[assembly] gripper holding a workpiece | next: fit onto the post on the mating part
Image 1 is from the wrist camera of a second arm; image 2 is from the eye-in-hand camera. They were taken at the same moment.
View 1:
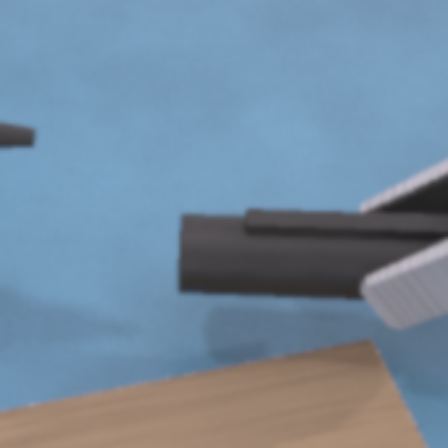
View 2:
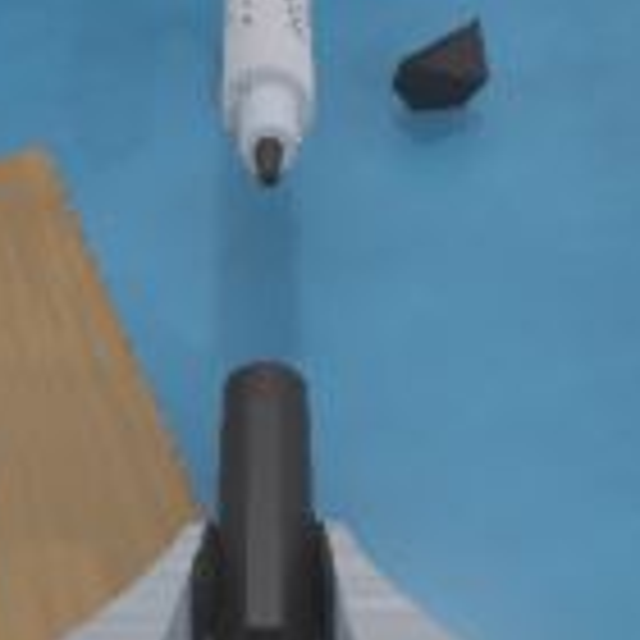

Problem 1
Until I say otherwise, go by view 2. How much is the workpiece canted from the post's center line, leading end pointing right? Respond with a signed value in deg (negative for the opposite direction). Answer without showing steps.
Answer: 0.2

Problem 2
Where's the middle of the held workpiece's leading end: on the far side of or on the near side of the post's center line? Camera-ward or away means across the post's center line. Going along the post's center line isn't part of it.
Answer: far side

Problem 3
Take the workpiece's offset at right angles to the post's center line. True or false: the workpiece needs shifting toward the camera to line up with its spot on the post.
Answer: True

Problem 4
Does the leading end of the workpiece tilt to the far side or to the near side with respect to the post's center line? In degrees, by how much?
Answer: far side, 2.6°

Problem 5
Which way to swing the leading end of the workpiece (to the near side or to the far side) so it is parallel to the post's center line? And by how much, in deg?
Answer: near side, 2.6°
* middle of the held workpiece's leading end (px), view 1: (179,253)
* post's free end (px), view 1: (34,137)
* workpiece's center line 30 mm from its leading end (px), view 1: (344,259)
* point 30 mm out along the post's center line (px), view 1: (206,148)
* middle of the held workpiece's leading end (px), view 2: (265,394)
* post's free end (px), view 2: (268,179)
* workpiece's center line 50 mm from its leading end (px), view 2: (265,632)
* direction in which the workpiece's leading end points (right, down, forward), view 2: [0.02, -0.72, 0.69]
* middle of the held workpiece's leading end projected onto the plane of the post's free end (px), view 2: (264,295)
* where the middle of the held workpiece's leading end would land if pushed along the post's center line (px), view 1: (35,244)

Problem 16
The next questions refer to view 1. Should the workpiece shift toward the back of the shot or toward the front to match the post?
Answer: Toward the front

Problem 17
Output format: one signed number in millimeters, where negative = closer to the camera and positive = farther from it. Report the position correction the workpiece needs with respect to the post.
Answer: -15.1
